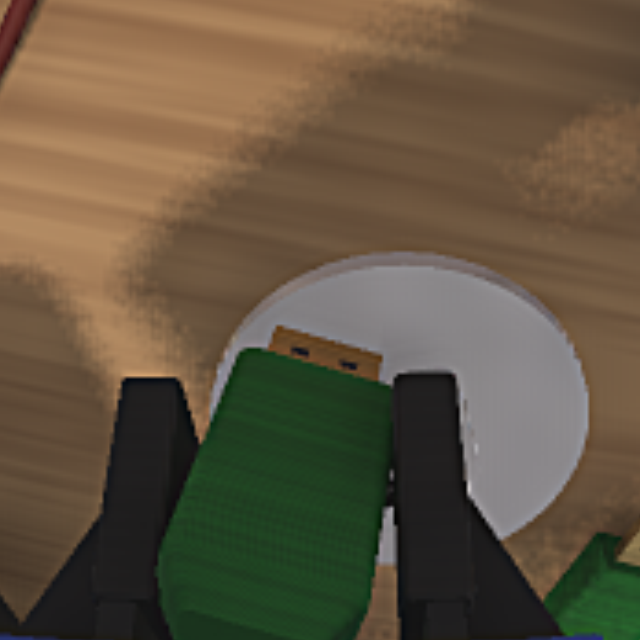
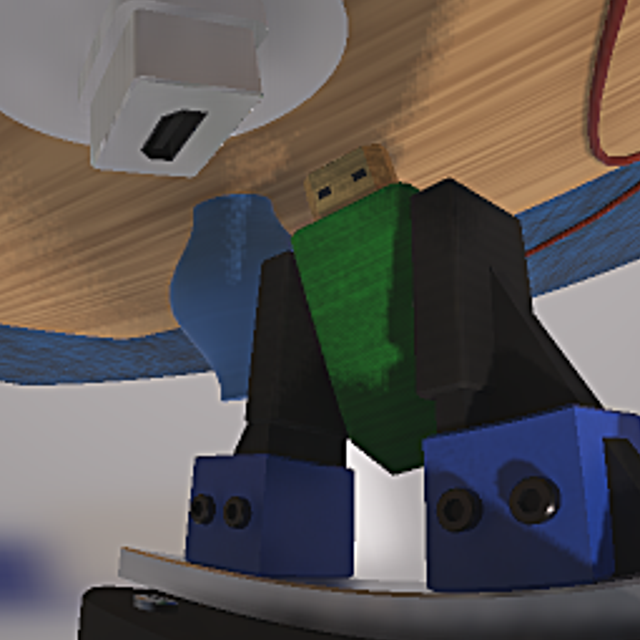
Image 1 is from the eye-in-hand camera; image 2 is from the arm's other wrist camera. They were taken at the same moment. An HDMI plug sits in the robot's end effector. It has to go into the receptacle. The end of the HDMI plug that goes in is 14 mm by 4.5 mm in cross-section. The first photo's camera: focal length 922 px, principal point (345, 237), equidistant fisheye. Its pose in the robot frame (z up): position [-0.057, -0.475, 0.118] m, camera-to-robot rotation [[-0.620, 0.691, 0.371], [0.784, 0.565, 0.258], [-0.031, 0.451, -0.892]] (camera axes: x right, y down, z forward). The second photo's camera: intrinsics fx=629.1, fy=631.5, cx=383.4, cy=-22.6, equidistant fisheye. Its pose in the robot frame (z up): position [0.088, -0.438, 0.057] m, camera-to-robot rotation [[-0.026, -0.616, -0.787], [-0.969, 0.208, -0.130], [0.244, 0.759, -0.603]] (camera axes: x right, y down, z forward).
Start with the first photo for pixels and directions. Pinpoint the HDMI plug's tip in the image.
(326, 352)

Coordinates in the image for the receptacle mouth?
(373, 496)

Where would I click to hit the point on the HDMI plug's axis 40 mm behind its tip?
(259, 595)

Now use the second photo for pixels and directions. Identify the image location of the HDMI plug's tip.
(341, 163)

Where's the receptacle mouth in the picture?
(169, 136)

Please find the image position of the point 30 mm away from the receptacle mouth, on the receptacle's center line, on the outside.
(198, 363)

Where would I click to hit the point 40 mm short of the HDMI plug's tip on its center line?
(428, 416)

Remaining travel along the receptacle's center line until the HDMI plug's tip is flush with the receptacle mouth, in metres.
0.0020 m

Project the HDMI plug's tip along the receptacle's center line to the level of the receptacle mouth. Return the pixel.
(338, 152)

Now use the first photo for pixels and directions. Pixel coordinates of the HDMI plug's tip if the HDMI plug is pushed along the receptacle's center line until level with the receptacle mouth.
(326, 343)

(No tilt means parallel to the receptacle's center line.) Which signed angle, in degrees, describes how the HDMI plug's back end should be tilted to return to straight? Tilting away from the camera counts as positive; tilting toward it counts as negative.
-2°

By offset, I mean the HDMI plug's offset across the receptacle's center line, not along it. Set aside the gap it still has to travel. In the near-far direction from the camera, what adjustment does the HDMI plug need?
Move it farther from the camera.

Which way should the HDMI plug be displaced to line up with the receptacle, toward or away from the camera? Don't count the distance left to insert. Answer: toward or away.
away

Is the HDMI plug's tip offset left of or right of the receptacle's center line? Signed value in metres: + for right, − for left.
-0.0073

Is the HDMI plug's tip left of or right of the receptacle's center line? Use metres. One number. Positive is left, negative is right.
0.0073

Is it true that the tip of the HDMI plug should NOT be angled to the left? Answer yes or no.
no

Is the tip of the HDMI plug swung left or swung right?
It's swung right.

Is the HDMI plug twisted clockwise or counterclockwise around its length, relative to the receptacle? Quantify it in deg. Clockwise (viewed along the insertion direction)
clockwise, 29 degrees

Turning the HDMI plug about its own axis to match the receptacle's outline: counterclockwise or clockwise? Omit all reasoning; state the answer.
counterclockwise

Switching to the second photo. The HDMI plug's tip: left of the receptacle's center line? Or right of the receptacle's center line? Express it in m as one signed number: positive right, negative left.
0.0236

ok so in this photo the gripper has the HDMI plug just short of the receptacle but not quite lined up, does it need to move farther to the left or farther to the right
farther to the left
